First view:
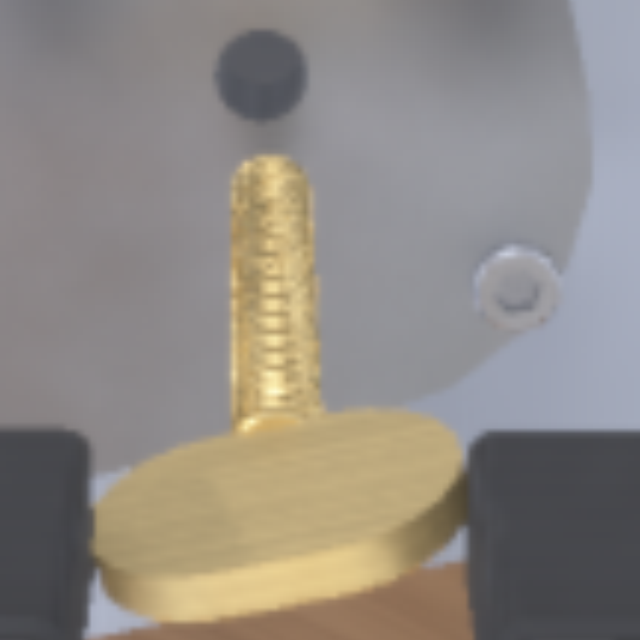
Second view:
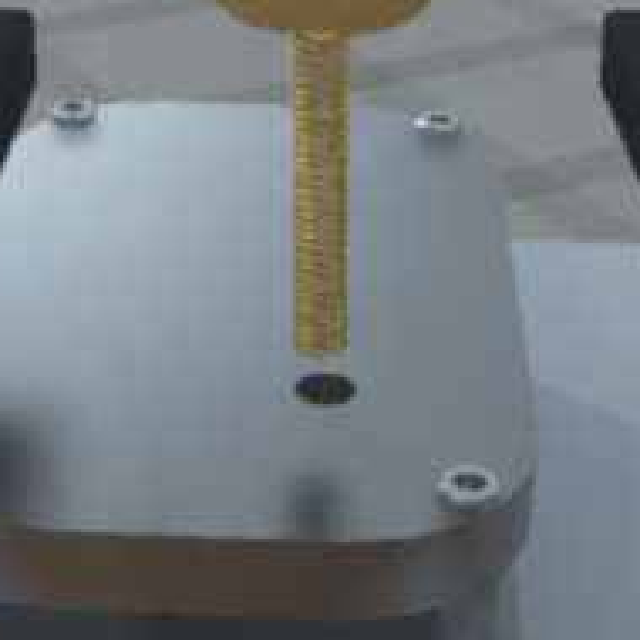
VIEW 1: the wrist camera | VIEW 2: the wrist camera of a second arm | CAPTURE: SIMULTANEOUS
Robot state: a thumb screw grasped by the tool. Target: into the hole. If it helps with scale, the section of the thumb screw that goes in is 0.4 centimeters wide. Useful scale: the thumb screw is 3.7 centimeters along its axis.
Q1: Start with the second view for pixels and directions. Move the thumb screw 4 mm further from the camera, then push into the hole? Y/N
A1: No. Tilt the thumb screw's rear end 6° further from the camera, pivoting on its tip. Then make that move, and slide it straight in.
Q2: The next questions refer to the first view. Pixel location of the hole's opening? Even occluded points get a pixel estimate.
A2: [261, 75]
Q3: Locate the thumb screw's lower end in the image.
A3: [270, 189]
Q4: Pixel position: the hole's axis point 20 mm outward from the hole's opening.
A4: [262, 208]
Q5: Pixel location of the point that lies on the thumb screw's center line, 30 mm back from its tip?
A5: [279, 499]
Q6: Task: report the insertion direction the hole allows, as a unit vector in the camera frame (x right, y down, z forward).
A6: [0.01, -0.41, 0.91]
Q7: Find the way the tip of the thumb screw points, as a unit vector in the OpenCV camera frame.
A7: [0.00, -0.51, 0.86]
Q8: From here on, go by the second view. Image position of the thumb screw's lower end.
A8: [320, 344]
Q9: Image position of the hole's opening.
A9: [325, 389]
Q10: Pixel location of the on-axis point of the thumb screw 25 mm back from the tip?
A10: [321, 37]
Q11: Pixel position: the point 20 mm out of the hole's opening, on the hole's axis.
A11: [332, 147]
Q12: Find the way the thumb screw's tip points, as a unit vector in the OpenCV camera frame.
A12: [0.01, 0.88, 0.47]
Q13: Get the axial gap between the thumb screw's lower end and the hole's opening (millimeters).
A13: 6 mm
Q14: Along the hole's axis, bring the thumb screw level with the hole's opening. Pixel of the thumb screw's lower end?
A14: [318, 416]
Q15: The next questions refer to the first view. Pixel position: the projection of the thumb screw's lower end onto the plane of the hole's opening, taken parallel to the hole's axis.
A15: [270, 150]
